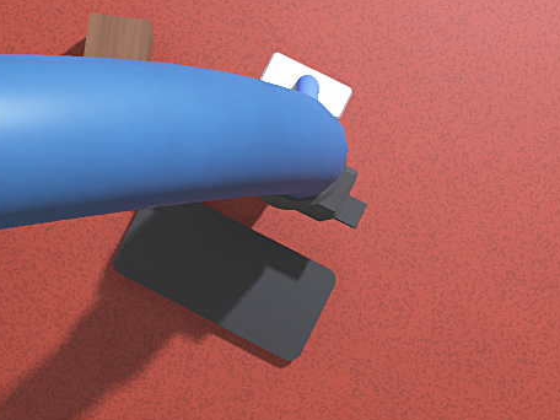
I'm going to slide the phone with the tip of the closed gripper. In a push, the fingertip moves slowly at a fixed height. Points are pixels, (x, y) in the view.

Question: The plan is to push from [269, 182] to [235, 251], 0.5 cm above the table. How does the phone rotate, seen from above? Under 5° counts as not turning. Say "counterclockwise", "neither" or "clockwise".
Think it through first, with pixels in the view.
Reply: In the view, it goes mostly down.
The center of mass is at [224, 270].
The push's line passes through the center of mass.
Pushing down, through the center of mass, slides it with almost no turn.
Answer: neither
